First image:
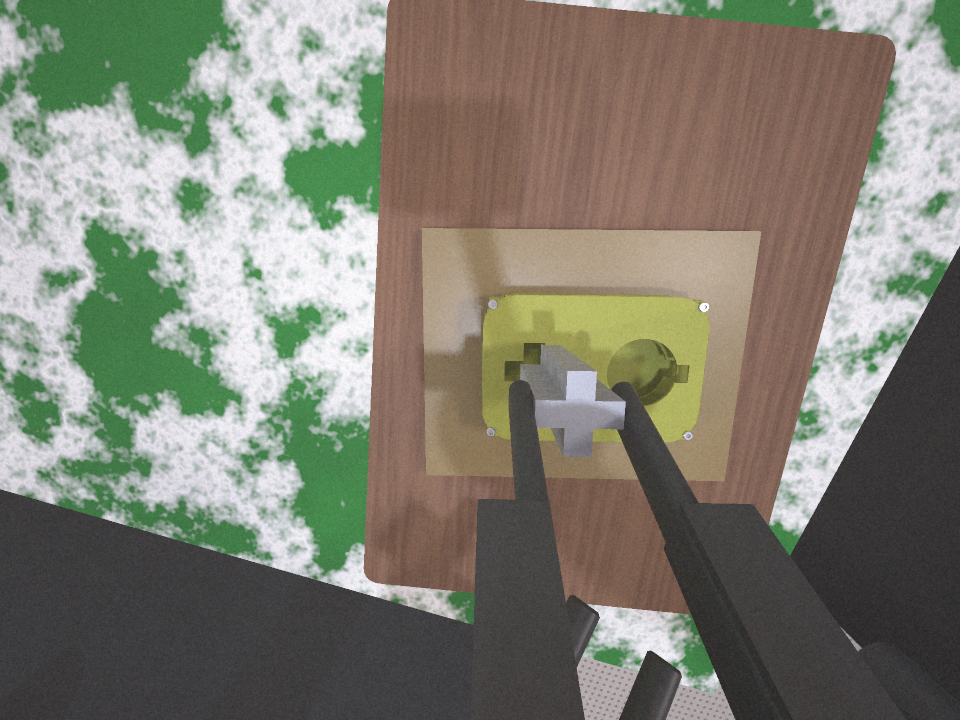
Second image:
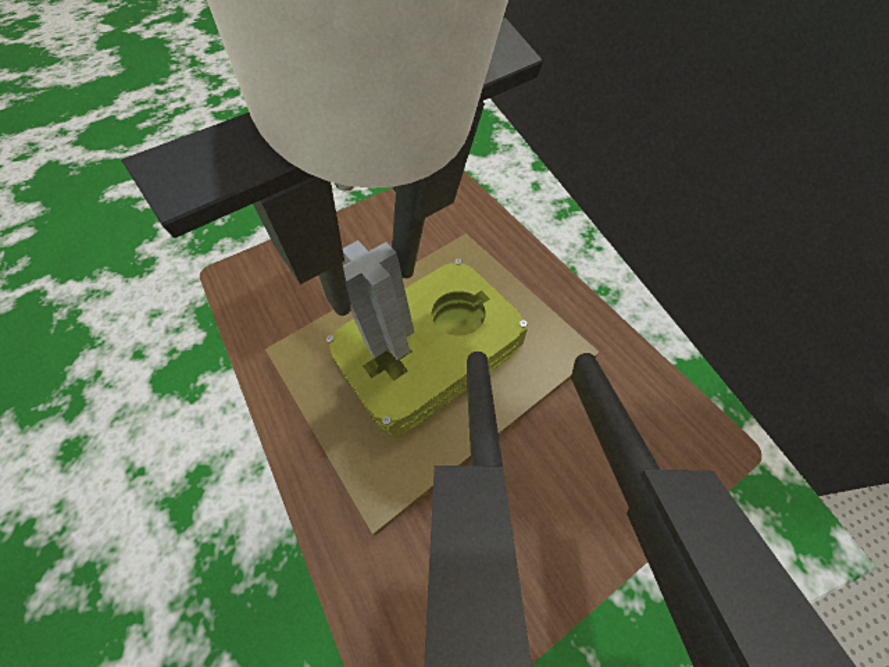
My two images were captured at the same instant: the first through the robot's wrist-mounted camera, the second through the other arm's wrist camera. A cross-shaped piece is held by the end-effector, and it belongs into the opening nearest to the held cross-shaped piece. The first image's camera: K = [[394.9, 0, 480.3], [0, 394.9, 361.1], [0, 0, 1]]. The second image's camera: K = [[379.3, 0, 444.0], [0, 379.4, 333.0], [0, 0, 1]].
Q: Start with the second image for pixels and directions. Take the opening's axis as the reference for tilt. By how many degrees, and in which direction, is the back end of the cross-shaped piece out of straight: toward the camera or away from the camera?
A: 1.8°, away from the camera
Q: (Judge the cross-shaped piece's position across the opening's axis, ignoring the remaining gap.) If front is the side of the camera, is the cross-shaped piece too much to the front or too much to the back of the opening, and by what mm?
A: Too much to the back, 4 mm.
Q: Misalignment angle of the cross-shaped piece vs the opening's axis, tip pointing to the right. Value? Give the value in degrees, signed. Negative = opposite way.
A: 1.0
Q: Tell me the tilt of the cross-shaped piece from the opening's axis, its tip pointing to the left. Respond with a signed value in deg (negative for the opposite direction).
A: -1.0
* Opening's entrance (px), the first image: [533, 371]
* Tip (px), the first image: [549, 373]
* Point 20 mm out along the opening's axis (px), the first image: [537, 380]
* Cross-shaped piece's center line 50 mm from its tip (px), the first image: [566, 397]
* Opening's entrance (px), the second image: [387, 358]
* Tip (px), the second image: [390, 340]
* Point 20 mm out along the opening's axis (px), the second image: [382, 344]
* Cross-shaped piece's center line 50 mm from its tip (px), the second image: [375, 292]
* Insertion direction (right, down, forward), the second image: [0.03, 0.52, 0.85]
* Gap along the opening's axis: 15 mm
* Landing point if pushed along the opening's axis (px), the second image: [394, 350]
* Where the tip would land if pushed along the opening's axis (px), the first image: [545, 367]
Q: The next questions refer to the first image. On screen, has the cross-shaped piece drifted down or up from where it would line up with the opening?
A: Up
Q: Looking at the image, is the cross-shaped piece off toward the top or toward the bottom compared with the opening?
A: It's off toward the top of the image.
